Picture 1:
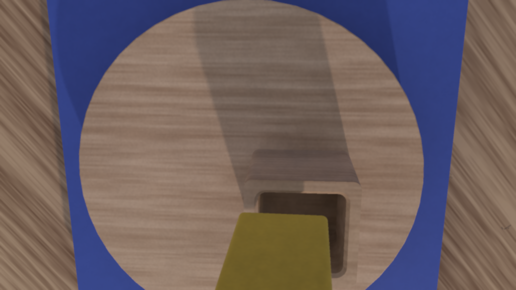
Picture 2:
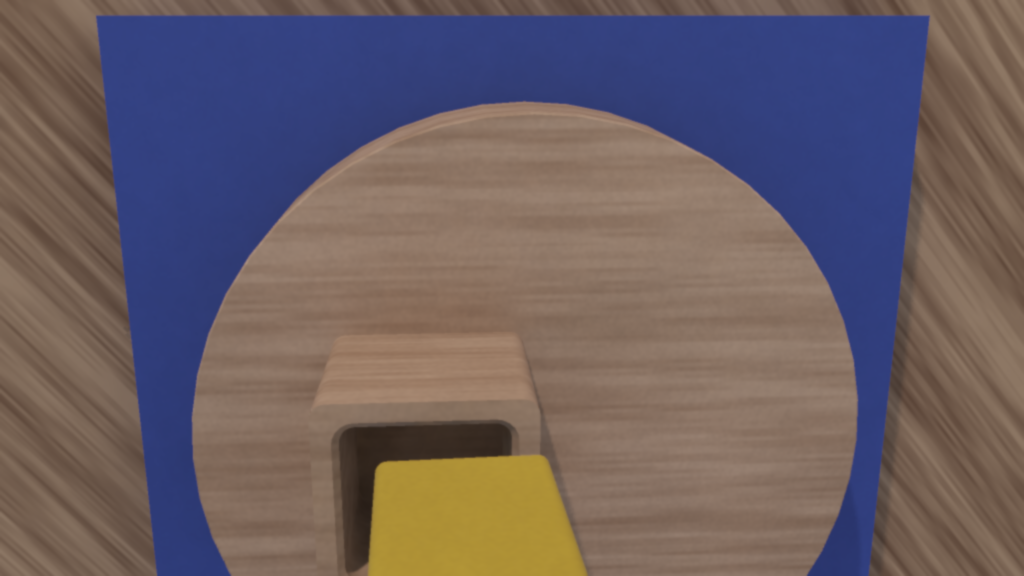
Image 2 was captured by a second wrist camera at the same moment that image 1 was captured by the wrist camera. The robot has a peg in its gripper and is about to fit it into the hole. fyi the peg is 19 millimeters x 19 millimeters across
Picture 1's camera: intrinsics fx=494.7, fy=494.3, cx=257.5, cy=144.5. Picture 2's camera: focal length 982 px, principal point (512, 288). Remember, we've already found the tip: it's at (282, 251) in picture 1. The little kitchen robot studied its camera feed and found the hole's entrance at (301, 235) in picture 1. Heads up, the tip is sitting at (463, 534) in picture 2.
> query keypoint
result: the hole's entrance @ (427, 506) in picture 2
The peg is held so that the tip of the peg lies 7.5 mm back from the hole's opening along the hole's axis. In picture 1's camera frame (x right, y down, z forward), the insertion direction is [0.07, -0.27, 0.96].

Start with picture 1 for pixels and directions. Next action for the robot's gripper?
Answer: Swing the peg's tail end 2° to the right, pivoting on its tip. Move the peg 4.2 mm to the right. Then push it straight in.
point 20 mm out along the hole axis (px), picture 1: (302, 280)
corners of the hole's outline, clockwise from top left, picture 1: (257, 193), (347, 195), (343, 275), (257, 272)
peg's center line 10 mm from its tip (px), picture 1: (279, 276)
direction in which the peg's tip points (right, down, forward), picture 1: [0.10, -0.30, 0.95]
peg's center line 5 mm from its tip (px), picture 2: (466, 556)
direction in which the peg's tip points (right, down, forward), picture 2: [-0.10, -0.23, 0.97]
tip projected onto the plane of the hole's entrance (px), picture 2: (462, 502)
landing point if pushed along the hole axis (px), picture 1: (283, 236)

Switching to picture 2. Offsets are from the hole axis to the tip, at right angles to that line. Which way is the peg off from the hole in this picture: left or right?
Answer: right

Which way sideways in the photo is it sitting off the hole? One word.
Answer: right
